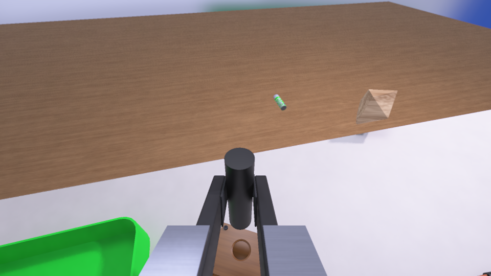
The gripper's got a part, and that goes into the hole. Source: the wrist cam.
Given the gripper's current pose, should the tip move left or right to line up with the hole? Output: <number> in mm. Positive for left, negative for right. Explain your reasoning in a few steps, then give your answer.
Tip at (240, 218), hole at (241, 249)
Gap along the axis ≈ 78.3 mm
Pushed straight in, it lands at (241, 248)
Its miss has a component of 0.8 px right
Scale that way ≈ 0.88 px/mm
Offset = 0.8 / 0.88 = 0.9 mm
Answer: +0.9
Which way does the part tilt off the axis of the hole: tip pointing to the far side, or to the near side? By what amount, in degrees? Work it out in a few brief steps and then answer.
Tip at (240, 218)
50 mm back along its center line: (239, 182)
If it were straight, that would be at (238, 187)
The difference has a component of 5.3 px to the far side
At about 1.26 px/mm, that's 5.3 / 1.26 = 4.2 mm
Its back end leans asin(4.2 / 50) = 5° that way, so its tip points to the near side
Answer: 5° to the near side
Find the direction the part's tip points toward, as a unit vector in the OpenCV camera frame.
[-0.01, 0.77, 0.64]
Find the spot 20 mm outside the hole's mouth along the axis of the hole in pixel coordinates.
(240, 243)
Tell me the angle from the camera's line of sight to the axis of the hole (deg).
16
